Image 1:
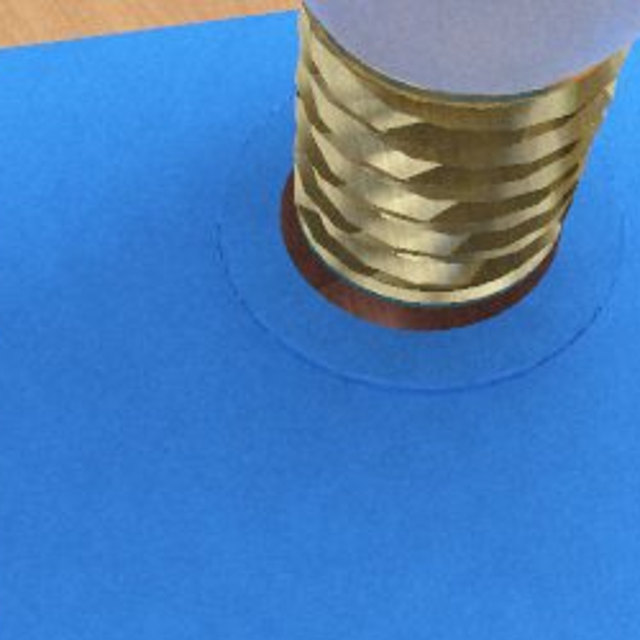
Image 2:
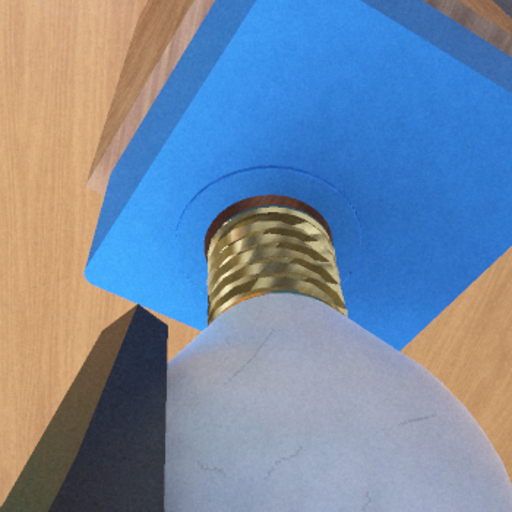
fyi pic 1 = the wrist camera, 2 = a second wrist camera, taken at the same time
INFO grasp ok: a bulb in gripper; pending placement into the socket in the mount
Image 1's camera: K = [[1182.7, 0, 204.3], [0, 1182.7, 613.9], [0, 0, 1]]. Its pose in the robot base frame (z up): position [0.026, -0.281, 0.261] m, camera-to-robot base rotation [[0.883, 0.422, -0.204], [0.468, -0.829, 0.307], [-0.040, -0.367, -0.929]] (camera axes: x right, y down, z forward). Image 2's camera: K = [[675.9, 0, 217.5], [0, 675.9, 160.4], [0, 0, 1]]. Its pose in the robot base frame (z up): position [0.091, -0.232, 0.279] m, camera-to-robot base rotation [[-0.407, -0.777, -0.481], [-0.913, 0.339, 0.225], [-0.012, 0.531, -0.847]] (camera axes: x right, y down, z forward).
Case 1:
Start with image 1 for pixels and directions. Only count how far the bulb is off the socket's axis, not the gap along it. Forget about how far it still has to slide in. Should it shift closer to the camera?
No

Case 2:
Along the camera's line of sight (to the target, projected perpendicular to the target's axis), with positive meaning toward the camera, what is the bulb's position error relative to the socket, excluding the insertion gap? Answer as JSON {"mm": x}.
{"mm": 0.9}
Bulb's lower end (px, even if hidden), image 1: [427, 202]
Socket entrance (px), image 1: [419, 213]
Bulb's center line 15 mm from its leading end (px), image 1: [452, 76]
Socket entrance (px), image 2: [268, 247]
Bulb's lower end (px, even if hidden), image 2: [270, 252]
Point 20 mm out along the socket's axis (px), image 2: [273, 316]
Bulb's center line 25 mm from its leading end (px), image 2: [278, 345]
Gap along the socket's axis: 2.7 mm
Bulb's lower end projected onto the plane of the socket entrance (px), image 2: [270, 244]
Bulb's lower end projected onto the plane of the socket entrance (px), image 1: [423, 221]

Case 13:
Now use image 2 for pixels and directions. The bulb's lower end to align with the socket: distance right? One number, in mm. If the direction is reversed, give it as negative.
-0.4
